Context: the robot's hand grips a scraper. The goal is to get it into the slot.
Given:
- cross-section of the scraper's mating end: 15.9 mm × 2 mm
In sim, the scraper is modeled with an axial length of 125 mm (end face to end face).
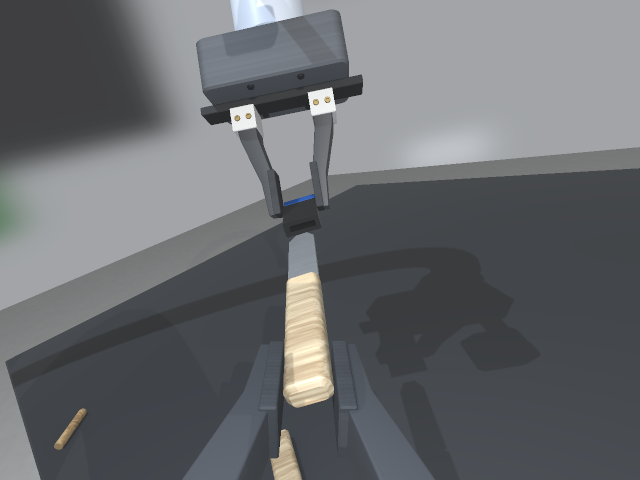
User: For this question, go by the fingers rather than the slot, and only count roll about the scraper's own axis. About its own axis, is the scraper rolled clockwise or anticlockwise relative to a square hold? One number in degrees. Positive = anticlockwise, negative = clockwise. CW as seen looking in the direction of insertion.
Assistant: 19
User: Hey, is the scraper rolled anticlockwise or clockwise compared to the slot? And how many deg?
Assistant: 3 degrees anticlockwise
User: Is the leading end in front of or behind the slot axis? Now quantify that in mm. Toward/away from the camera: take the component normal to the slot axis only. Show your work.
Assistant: Leading end at (301, 234), slot at (302, 226)
Gap along the axis ≈ 7.4 mm
Pushed straight in, it lands at (301, 230)
Its miss has a component of 3.9 px away from the viewer
Scale that way ≈ 1.41 px/mm
Offset = 3.9 / 1.41 = 2.8 mm
Answer: 2.8 mm behind
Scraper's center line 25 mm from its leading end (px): (302, 252)
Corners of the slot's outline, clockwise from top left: (287, 227), (314, 219), (316, 225), (289, 232)
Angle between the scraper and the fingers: 8 degrees
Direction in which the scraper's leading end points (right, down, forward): [-0.05, -0.44, 0.90]
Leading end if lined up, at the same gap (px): (302, 230)
